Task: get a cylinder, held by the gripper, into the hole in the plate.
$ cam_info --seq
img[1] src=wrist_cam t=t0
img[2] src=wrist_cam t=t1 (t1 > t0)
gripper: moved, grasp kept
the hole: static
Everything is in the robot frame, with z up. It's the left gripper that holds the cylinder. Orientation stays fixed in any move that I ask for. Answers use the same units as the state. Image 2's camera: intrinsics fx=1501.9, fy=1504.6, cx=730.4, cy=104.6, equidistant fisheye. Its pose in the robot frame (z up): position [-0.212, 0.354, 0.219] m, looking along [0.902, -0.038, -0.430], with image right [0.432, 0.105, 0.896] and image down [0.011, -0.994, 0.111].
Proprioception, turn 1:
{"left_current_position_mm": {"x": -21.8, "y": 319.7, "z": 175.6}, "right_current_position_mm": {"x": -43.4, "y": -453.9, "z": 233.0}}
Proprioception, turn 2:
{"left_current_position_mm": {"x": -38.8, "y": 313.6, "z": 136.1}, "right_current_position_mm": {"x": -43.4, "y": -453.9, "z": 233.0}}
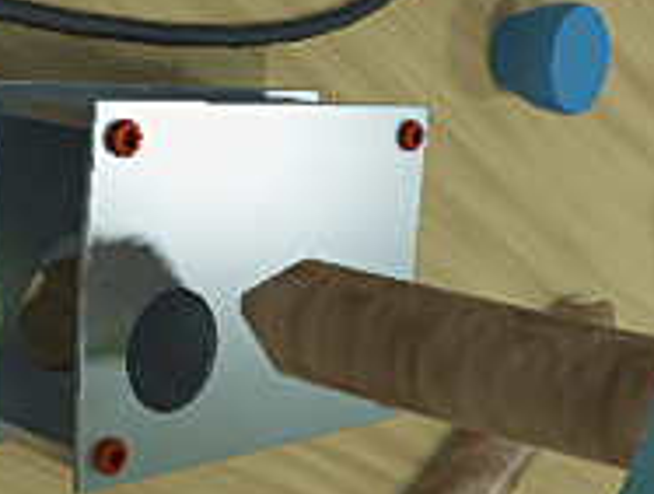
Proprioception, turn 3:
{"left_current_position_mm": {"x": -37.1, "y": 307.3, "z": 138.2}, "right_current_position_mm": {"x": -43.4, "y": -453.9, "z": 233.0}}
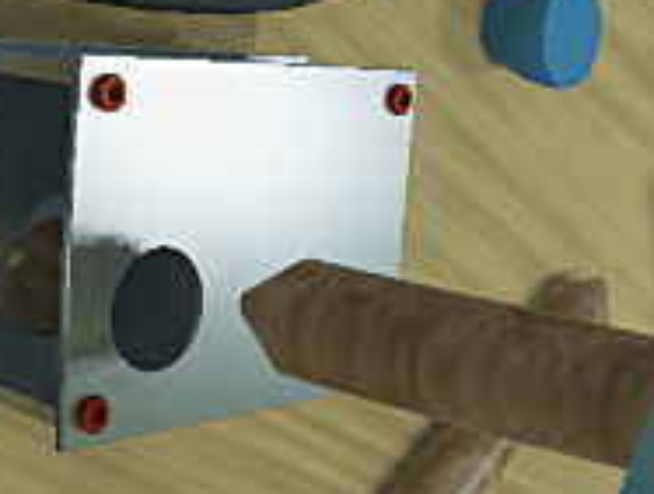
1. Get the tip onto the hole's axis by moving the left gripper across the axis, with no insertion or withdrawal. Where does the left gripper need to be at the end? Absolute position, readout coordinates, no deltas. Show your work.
Now at {"x": -37.1, "y": 307.3, "z": 138.2}
Move by {"x": -9.7, "y": -2.1, "z": 0.0}
x: -37.1 - 9.7 = -46.8
y: 307.3 - 2.1 = 305.2
z: 138.2 + 0.0 = 138.2
Answer: {"x": -46.8, "y": 305.2, "z": 138.2}
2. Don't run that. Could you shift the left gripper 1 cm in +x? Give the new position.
{"x": -27.1, "y": 307.3, "z": 138.2}
